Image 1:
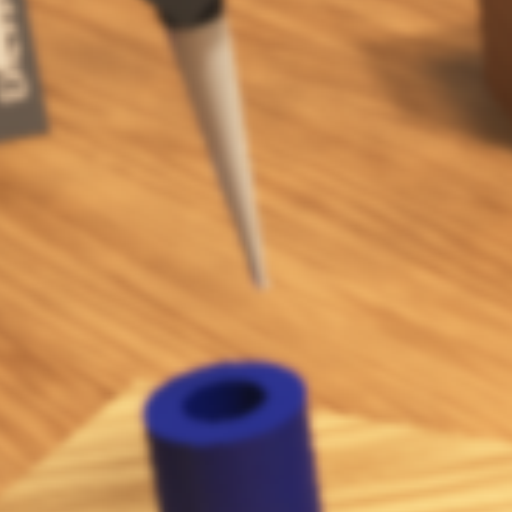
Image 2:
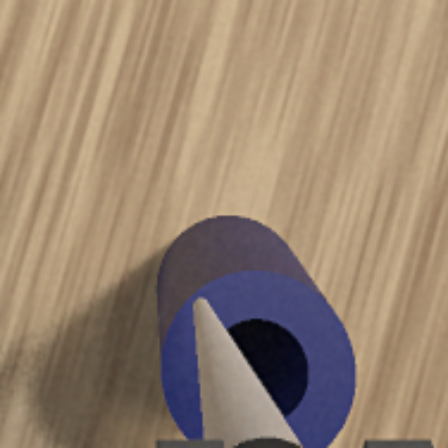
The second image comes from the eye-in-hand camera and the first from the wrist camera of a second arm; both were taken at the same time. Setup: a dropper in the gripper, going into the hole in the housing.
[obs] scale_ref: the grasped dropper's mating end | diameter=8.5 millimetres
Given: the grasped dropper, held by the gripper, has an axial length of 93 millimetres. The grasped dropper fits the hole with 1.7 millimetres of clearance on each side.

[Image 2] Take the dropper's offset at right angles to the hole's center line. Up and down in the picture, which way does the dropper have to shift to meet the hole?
Down

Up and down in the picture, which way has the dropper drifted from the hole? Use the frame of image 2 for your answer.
Up

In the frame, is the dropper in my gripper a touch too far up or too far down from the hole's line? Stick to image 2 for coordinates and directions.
up

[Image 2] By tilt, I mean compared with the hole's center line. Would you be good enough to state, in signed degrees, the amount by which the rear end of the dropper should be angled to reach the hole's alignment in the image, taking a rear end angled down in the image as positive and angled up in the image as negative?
-6°

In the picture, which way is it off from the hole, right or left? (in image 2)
left

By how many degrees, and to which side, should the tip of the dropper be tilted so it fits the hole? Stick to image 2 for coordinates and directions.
4° to the right
